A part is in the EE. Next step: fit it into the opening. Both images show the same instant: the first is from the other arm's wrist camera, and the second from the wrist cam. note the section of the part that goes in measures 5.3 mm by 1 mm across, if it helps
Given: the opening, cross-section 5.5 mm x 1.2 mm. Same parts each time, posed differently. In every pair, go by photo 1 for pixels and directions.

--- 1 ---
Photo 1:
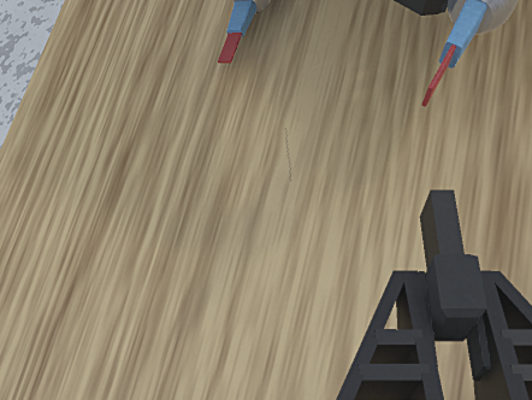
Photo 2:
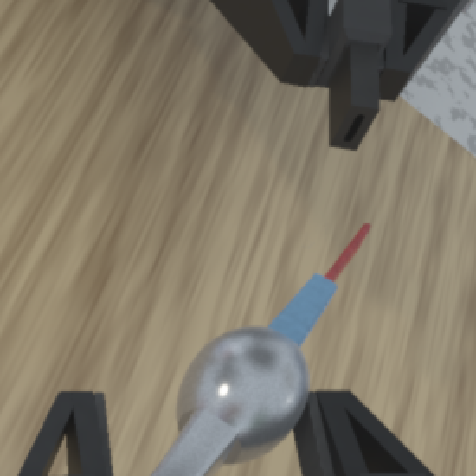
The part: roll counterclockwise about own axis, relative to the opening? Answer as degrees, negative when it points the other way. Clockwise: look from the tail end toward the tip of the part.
2
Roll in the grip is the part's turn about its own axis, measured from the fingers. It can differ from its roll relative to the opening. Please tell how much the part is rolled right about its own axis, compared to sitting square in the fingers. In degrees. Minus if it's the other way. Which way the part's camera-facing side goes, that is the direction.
0
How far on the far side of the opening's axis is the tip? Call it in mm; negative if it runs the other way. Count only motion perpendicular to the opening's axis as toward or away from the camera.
-2
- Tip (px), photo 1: (427, 97)

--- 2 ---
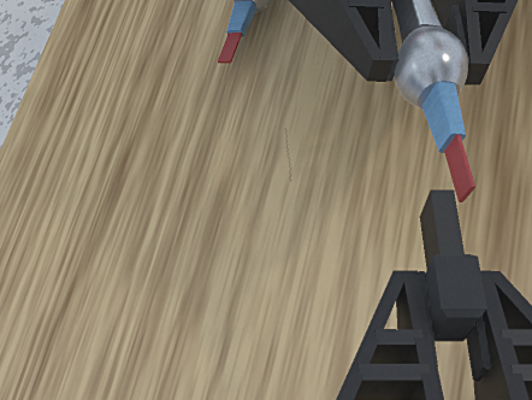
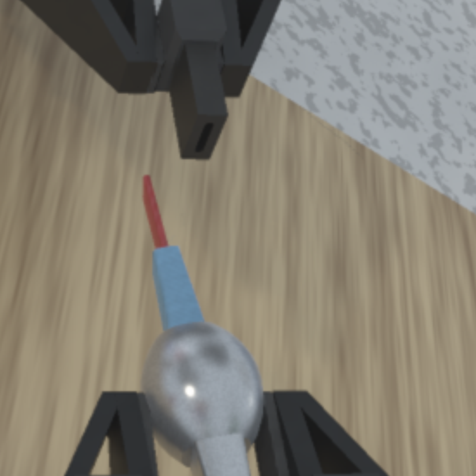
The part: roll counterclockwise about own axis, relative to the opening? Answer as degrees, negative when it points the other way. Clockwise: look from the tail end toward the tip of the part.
13
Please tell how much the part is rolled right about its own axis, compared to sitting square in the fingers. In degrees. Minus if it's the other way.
11
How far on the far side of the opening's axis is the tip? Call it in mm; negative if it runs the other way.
6
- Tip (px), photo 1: (467, 194)

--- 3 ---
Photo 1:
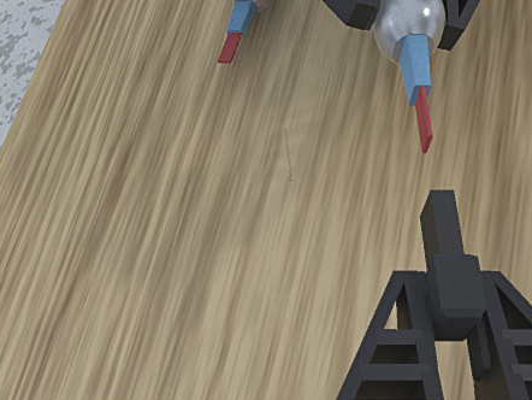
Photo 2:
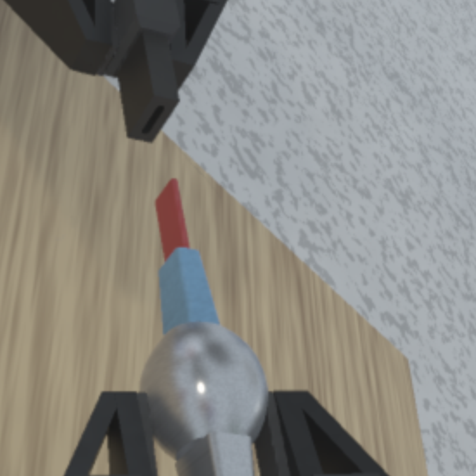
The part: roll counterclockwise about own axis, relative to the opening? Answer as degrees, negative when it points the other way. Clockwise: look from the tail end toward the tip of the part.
0
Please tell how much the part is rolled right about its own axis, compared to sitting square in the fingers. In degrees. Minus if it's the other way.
-16
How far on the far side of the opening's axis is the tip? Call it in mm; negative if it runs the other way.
0
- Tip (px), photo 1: (427, 144)

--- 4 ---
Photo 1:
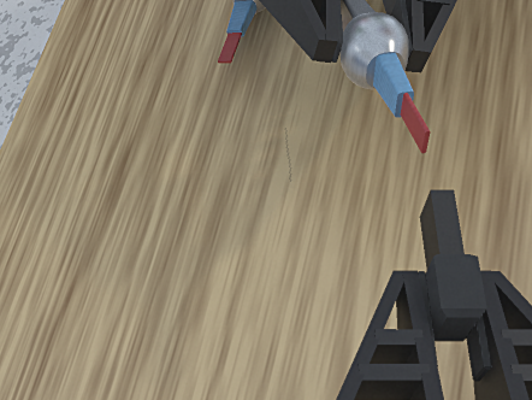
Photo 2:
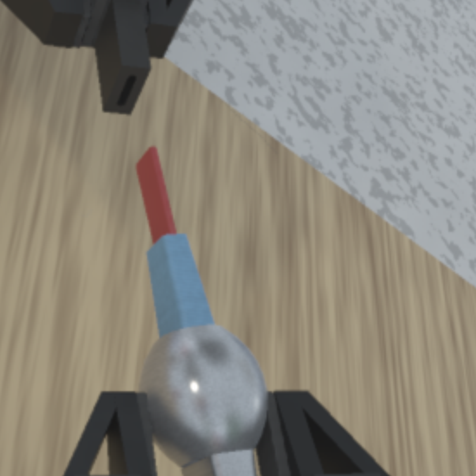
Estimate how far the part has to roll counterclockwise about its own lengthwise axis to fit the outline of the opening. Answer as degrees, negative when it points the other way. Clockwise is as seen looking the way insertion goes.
1
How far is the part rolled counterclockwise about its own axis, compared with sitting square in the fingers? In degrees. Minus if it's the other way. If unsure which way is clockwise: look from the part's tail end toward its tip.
-10
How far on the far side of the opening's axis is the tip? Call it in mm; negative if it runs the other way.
-1
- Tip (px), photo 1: (425, 142)
